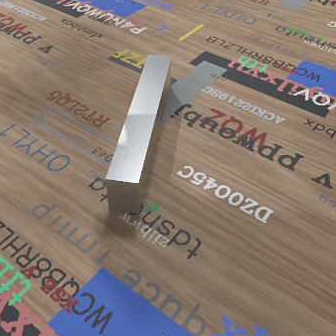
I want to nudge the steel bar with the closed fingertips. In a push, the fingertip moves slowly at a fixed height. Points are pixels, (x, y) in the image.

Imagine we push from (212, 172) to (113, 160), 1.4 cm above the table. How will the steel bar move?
It slides, and turns clockwise by about 25° (seen from above).
